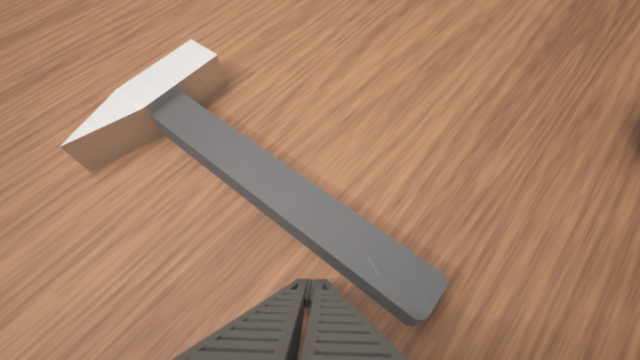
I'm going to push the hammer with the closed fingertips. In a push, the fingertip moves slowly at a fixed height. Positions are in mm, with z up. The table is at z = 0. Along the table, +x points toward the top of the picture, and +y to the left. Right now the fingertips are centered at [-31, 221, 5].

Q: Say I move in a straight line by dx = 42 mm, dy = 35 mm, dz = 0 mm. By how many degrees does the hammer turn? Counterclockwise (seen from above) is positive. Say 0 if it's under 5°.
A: 0

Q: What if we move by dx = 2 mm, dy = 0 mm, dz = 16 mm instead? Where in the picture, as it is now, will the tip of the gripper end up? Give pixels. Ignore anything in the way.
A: [309, 267]

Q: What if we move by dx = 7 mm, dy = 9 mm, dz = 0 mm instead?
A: [291, 267]

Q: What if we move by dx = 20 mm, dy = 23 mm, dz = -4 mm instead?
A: [264, 241]

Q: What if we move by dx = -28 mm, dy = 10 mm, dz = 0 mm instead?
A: [285, 359]

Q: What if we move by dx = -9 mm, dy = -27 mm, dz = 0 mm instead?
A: [379, 304]
